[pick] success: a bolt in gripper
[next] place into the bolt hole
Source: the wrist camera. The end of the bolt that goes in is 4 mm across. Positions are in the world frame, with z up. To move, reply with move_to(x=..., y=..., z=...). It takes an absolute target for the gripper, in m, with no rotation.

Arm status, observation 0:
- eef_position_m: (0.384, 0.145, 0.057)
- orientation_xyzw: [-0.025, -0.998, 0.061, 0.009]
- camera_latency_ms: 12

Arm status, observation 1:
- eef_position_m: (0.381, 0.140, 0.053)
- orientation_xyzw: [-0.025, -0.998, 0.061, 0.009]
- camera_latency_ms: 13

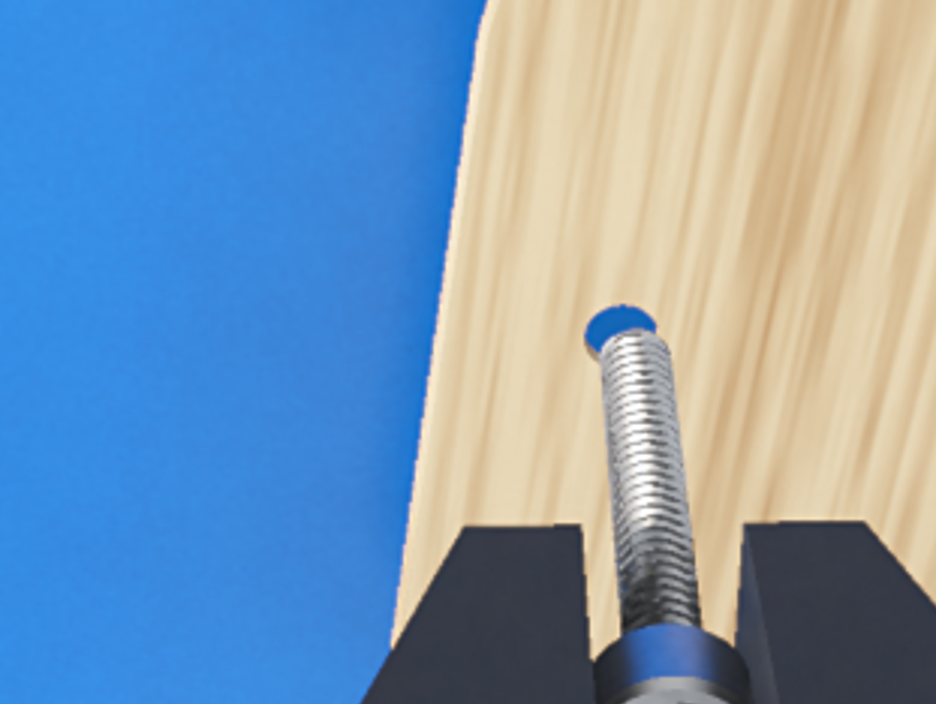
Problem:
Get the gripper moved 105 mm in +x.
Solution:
move_to(x=0.486, y=0.140, z=0.053)

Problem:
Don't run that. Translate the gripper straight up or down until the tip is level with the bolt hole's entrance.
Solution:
move_to(x=0.381, y=0.140, z=0.039)

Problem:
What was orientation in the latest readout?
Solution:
[-0.025, -0.998, 0.061, 0.009]
